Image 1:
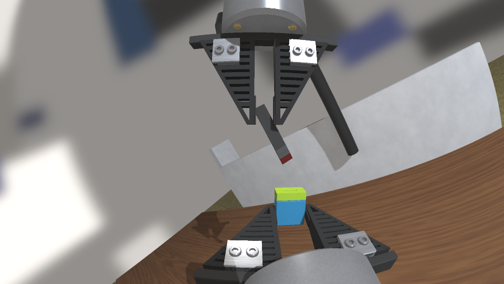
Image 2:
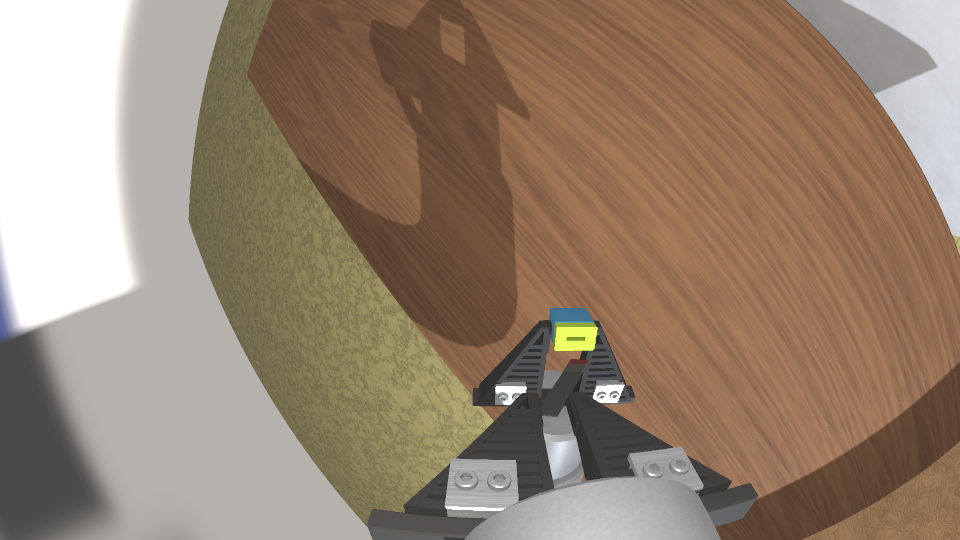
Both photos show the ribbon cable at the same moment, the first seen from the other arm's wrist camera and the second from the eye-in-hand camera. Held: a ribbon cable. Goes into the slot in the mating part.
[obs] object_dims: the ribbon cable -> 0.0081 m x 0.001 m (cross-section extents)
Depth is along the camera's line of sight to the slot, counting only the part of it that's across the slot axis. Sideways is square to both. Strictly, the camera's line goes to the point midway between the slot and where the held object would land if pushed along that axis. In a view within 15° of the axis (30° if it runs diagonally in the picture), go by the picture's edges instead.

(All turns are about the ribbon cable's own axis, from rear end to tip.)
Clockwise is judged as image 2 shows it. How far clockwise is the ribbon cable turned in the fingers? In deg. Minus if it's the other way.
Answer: -15
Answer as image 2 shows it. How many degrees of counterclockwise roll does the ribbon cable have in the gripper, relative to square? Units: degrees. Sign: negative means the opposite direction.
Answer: 15
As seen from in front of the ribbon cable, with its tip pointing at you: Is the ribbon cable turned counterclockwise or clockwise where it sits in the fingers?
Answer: Clockwise
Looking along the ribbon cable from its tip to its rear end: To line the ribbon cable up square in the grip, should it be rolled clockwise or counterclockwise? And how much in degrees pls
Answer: Counterclockwise, 15 degrees
